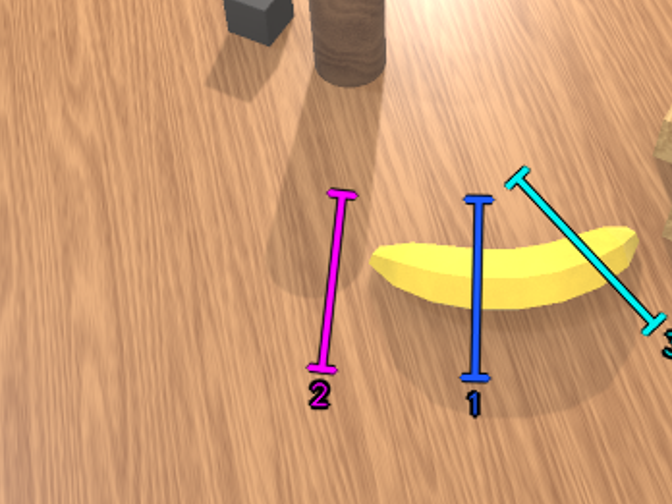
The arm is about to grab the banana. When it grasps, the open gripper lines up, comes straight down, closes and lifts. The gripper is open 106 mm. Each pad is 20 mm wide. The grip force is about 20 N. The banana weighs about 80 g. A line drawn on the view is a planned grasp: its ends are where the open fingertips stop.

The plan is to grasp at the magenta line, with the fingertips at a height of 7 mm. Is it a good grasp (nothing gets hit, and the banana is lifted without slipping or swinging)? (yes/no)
no
